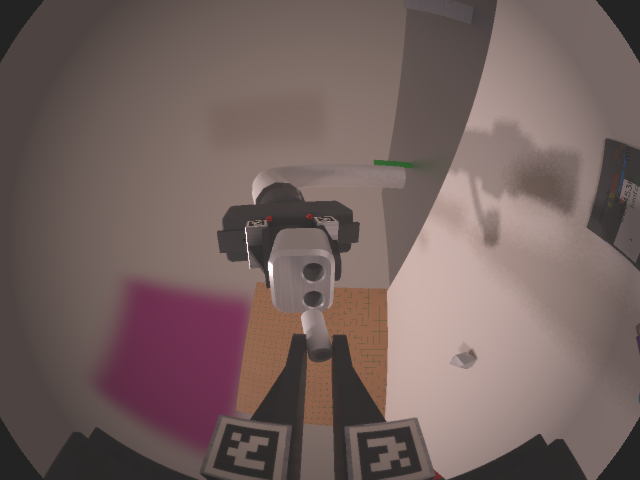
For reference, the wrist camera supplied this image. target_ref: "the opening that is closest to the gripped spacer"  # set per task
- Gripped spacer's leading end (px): [311, 316]
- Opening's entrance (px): [313, 300]
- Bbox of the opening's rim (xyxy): [303, 292, 323, 307]
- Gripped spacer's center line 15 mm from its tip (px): [317, 341]
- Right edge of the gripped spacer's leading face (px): [322, 315]
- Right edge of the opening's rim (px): [323, 299]
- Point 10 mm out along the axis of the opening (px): [314, 311]
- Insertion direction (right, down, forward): [-0.08, -0.36, 0.93]
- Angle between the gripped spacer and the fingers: 15.8°
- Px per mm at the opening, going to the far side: 1.5
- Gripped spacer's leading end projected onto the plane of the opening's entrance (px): [310, 296]
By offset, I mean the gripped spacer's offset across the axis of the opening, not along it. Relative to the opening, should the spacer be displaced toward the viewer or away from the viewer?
Away from the viewer
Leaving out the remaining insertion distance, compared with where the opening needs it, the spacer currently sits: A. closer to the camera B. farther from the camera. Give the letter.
A
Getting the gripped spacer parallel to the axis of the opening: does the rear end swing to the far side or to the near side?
Near side
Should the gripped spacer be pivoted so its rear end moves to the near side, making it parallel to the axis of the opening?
Yes
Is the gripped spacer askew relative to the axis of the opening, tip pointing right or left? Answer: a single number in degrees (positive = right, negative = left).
-6.5
